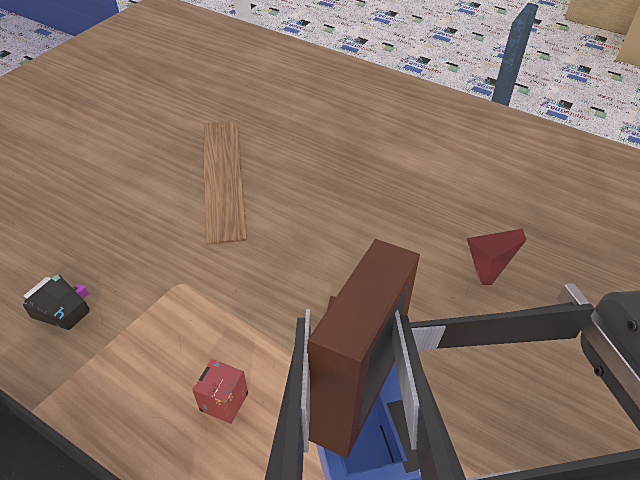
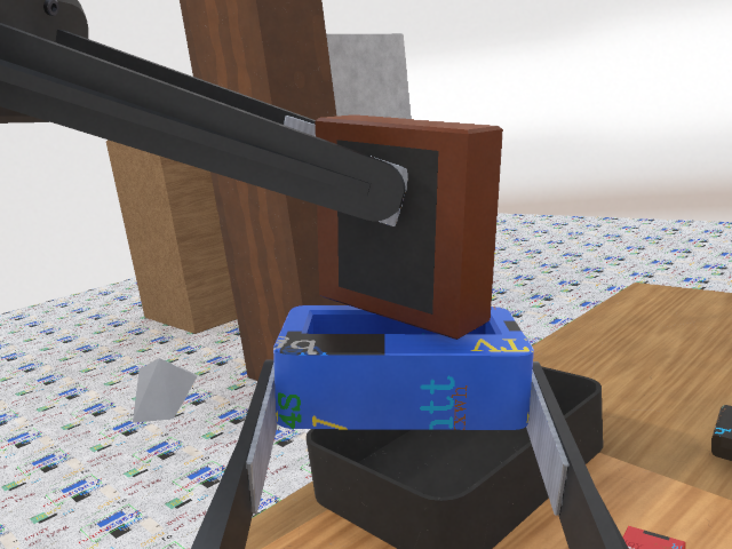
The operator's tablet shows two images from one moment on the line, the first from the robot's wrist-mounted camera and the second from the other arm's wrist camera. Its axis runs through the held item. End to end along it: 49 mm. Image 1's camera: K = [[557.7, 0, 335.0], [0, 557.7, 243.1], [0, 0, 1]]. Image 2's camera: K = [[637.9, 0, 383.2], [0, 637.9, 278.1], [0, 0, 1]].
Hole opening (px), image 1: (354, 398)
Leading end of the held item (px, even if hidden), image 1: (355, 393)
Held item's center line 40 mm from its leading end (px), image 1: (366, 313)
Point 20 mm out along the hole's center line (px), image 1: (355, 363)
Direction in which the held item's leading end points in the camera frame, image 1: [-0.06, 0.76, 0.65]
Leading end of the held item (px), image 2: (400, 309)
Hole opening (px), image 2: (400, 321)
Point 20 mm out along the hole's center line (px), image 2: (401, 248)
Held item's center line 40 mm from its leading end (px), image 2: (403, 159)
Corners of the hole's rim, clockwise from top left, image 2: (312, 310), (486, 311), (497, 333), (305, 332)
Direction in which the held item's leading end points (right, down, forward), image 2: [-0.01, 0.95, 0.32]
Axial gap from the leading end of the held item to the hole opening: 3 mm
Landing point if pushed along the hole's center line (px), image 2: (400, 321)
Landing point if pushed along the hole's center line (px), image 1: (355, 398)
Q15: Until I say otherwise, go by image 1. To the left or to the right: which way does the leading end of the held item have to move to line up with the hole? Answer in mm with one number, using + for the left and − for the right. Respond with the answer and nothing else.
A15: 0
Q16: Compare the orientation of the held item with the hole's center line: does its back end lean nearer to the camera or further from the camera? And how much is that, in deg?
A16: Further, 1 degree
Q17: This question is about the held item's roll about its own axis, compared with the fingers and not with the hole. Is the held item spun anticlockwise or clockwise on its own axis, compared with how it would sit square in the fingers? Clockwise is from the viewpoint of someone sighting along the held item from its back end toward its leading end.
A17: Clockwise
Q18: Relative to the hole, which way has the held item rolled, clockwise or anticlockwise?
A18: Clockwise
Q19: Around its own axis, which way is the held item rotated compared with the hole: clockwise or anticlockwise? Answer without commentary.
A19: Clockwise
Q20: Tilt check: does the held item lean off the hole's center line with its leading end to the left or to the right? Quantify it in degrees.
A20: Left, 4 degrees
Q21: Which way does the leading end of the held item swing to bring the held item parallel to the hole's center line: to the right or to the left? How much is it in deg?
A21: Right, 4 degrees
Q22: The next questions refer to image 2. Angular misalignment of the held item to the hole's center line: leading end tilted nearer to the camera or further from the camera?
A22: Further
